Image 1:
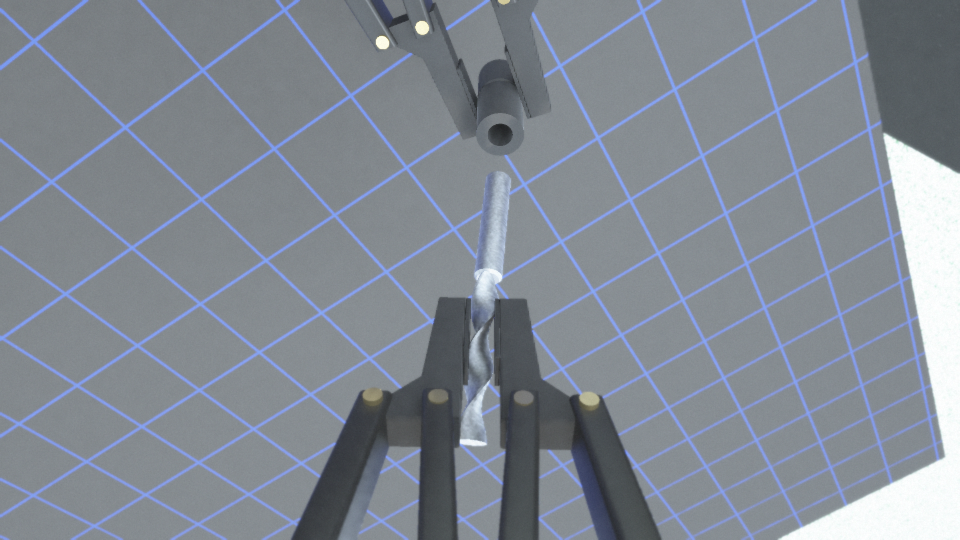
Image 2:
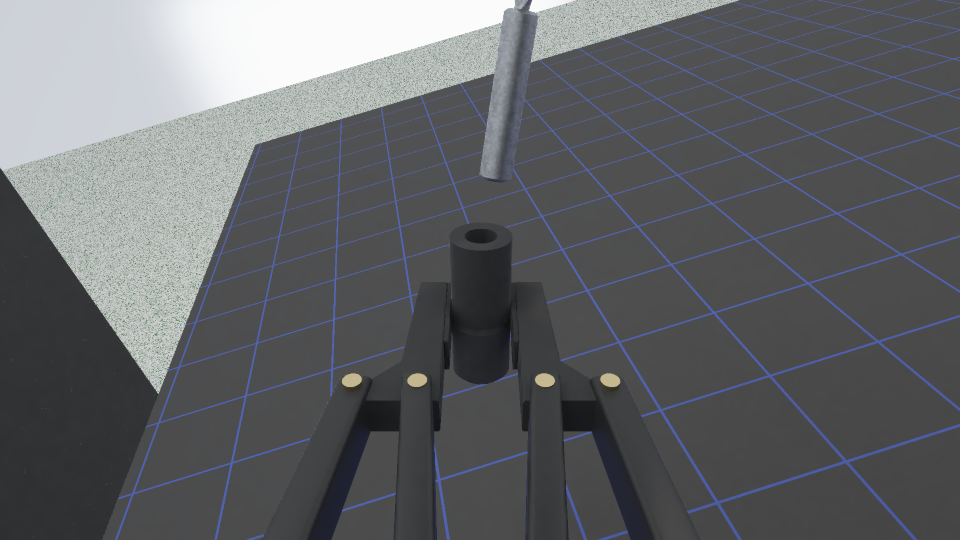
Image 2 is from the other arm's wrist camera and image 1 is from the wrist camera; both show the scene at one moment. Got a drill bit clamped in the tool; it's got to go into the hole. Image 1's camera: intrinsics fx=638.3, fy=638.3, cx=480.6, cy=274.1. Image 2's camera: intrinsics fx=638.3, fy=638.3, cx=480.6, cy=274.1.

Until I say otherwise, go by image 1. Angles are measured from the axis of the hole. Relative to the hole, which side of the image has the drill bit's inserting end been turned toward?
Right
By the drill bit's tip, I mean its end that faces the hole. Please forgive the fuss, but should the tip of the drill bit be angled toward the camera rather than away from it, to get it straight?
No
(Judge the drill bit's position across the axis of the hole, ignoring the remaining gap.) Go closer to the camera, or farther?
Closer.
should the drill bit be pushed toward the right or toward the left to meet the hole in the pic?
toward the right
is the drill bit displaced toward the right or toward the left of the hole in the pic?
toward the left
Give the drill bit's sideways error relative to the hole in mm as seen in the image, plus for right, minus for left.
-1 mm
